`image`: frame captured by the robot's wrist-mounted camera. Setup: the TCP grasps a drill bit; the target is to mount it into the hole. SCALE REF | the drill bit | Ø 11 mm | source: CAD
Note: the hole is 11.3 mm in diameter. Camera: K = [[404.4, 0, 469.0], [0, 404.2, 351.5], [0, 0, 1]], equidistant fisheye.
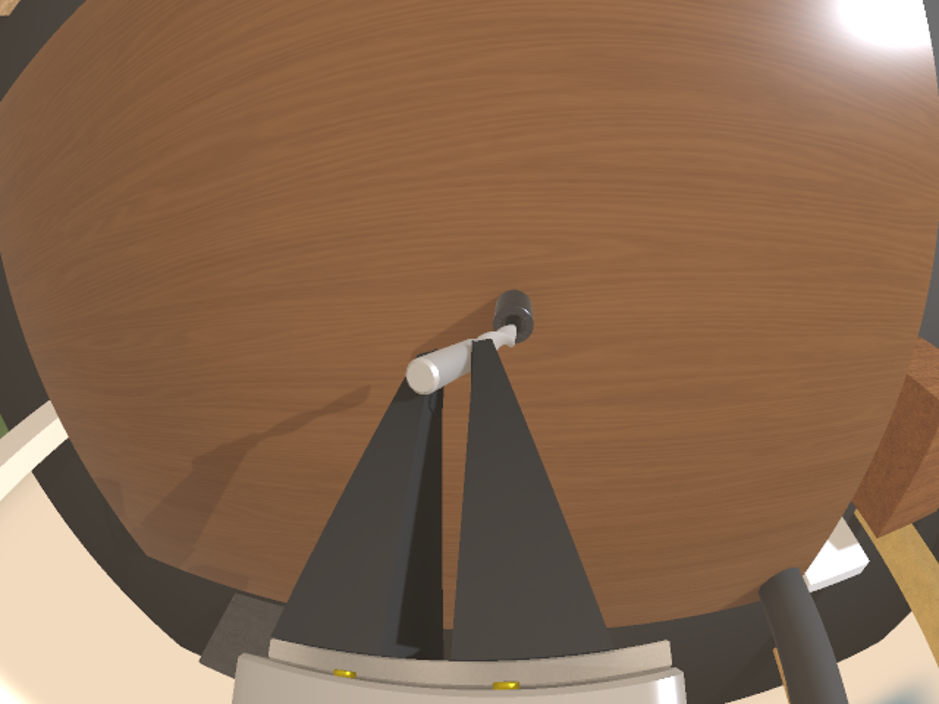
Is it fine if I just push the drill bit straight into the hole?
No. Tilt the drill bit's rear end 16° right and 15° farther from the camera, pivoting on its leading end. Move the drill bit 0.9 mm right and 3.9 mm farther from the camera. Then guide it straight in.
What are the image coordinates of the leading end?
(511, 335)
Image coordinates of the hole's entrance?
(513, 325)
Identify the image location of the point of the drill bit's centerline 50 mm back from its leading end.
(475, 352)
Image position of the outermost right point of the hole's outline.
(523, 325)
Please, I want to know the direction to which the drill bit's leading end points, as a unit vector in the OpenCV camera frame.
[0.37, -0.17, 0.91]
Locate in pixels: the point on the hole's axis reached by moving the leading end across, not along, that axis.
(512, 342)
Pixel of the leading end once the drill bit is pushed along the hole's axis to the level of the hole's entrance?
(512, 318)
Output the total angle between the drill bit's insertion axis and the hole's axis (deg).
21°
